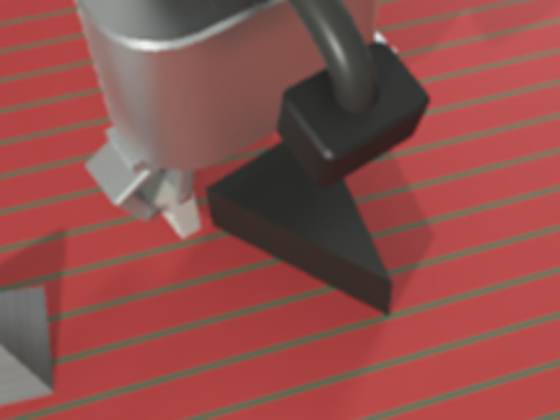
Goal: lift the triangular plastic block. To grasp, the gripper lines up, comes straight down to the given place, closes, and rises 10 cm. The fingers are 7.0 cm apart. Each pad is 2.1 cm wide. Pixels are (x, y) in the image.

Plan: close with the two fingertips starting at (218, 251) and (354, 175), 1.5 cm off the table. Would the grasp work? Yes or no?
Yes
